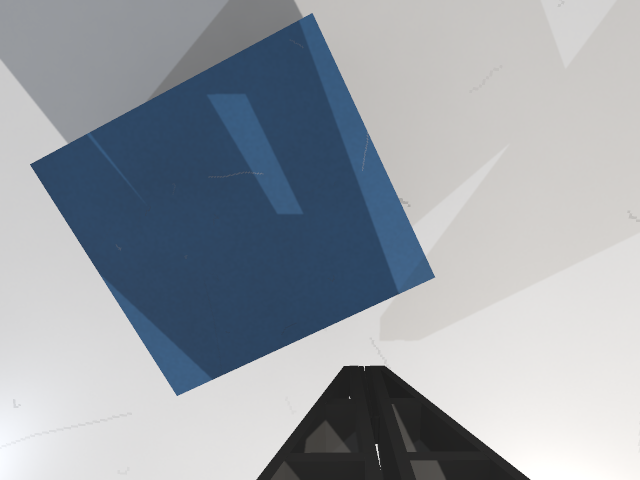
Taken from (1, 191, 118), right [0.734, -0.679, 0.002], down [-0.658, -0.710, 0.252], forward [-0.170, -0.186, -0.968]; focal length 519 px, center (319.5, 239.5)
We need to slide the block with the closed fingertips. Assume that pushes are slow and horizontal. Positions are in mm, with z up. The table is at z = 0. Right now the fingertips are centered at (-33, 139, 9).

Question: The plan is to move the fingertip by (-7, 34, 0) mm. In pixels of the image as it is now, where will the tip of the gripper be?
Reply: (239, 297)

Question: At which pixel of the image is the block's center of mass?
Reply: (250, 204)

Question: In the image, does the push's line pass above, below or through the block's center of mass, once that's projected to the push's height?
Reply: Below it

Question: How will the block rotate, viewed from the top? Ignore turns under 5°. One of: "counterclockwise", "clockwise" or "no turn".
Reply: clockwise

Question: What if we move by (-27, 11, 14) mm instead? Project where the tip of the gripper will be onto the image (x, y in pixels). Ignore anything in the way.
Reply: (239, 458)

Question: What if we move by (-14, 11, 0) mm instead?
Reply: (289, 384)

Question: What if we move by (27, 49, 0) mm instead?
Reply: (305, 140)
